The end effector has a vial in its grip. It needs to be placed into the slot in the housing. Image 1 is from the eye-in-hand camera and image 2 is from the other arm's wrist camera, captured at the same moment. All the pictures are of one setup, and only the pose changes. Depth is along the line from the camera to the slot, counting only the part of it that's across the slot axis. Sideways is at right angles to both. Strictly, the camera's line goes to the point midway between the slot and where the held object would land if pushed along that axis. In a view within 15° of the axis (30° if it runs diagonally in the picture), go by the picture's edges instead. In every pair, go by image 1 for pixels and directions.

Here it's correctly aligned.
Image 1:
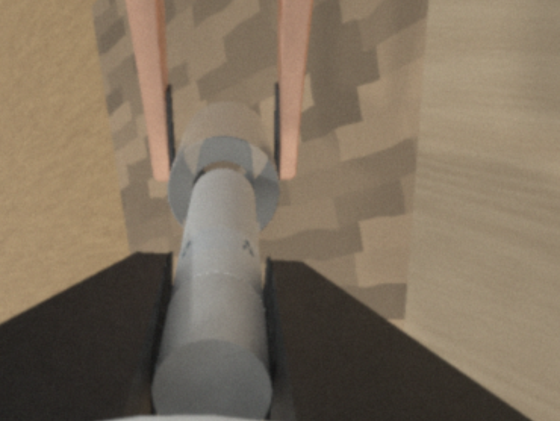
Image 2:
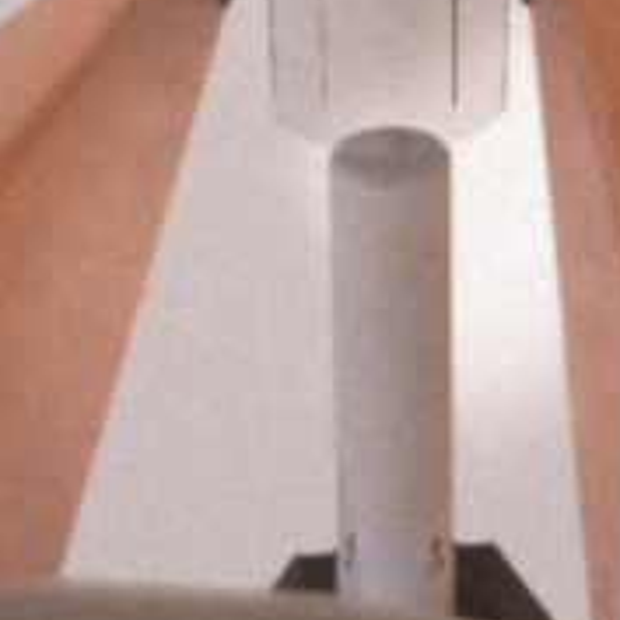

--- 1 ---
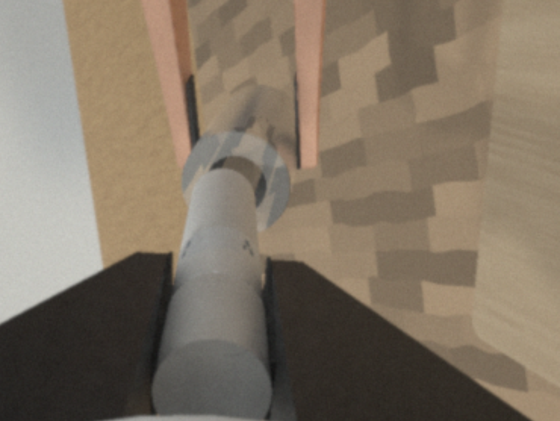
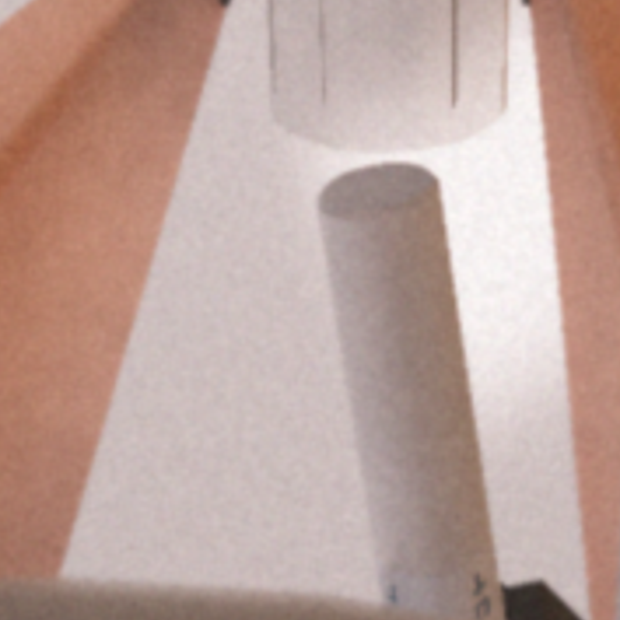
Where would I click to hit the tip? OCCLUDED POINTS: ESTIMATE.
(223, 198)
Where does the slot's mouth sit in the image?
(235, 185)
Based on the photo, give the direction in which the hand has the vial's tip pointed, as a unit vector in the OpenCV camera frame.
[-0.02, -0.33, 0.94]

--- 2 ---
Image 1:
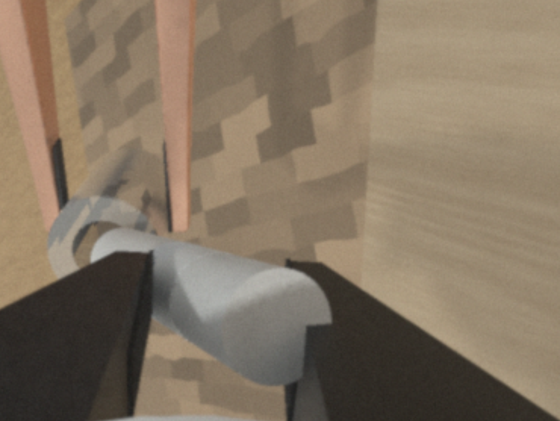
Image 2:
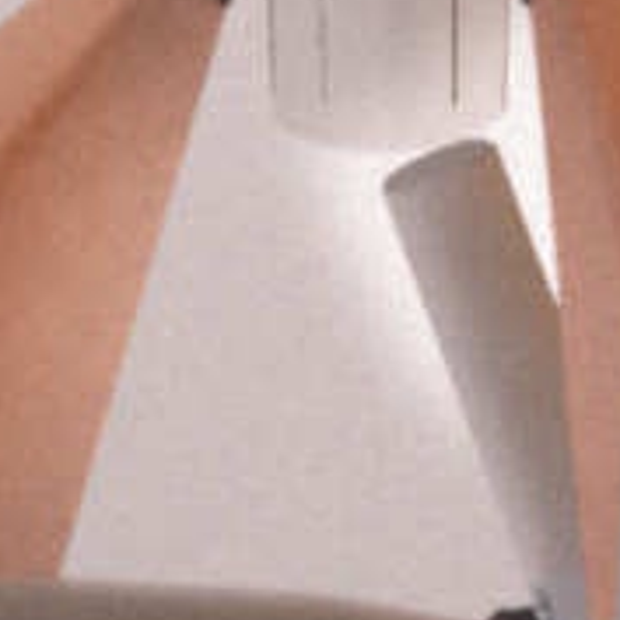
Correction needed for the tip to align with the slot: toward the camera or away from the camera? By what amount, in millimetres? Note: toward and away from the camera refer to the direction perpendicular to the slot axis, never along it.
3.0 mm away
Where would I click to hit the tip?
(122, 259)
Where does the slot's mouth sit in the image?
(103, 251)
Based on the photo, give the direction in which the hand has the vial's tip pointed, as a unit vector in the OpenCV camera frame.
[-0.37, -0.09, 0.93]

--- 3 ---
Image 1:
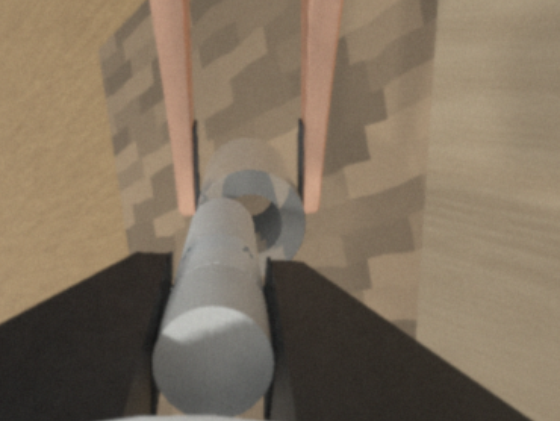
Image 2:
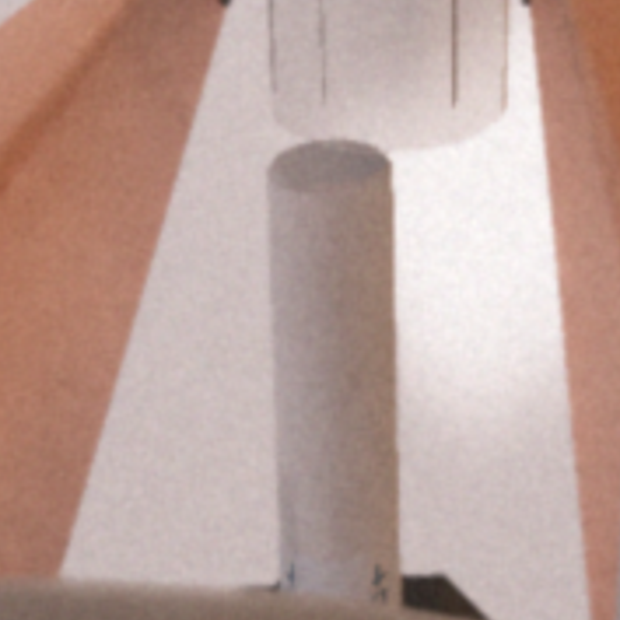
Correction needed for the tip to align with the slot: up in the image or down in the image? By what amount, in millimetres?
1.1 mm down
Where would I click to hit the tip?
(222, 228)
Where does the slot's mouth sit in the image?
(250, 224)
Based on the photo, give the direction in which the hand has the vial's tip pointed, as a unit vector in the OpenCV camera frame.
[-0.03, -0.22, 0.97]
